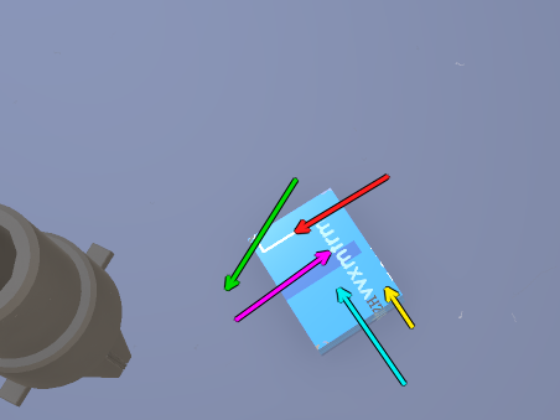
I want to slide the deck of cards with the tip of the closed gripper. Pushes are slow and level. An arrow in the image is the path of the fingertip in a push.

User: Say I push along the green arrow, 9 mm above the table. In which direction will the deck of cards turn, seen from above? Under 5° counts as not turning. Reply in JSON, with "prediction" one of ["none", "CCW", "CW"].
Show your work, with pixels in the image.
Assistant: The push goes from [295, 180] to [227, 288].
In the image, it goes mostly down.
The center of mass is at [326, 270].
The push's line passes left of the center of mass.
Pushing down, left of the center of mass, turns it counterclockwise.
Answer: {"prediction": "CCW"}
